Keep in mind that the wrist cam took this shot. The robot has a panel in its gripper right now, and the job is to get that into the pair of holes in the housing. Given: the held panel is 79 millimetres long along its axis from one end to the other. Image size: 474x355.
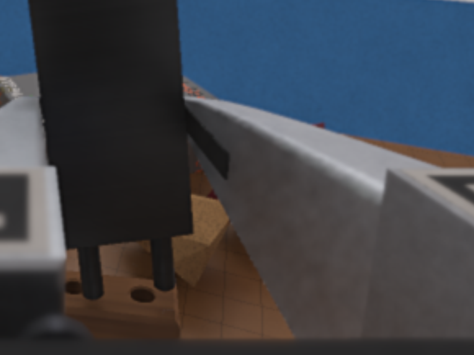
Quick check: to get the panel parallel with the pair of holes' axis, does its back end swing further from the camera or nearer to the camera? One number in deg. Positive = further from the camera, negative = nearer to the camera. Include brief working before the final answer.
If it were straight, the panel would be seen about 56° from end-on
It's seen about 55° from end-on
Its back end leans 56 - 55 = 1° nearer to the camera, so its tip points further from the camera
Answer: 1
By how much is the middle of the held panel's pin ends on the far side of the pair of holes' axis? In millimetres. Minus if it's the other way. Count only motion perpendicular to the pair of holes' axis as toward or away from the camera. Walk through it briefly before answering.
Tip at [129, 290], pair of holes at [107, 290]
Gap along the axis ≈ 3.6 mm
Pushed straight in, it lands at [128, 304]
Its miss has a component of 11.8 px nearer to the camera
Scale that way ≈ 2.46 px/mm
Offset = 11.8 / 2.46 = 4.8 mm
Answer: -4.8
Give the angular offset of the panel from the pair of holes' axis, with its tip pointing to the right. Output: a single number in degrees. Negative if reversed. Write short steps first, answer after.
Tip at [129, 290]
50 mm back along its center line: [109, 91]
If it were straight, that would be at [139, 89]
The difference has a component of 30.4 px to the left
At about 4.57 px/mm, that's 30.4 / 4.57 = 6.7 mm
Its back end leans asin(6.7 / 50) = 8° that way, so its tip points to the right
Answer: 8
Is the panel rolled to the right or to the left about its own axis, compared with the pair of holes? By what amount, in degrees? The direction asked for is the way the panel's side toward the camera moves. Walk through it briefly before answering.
Across its tip, its midline runs from [83, 296] to [175, 285]
Matched to the pair of holes, that would run from [83, 290] to [176, 290]
So it's rolled about 11° to the right
Answer: right, 11°
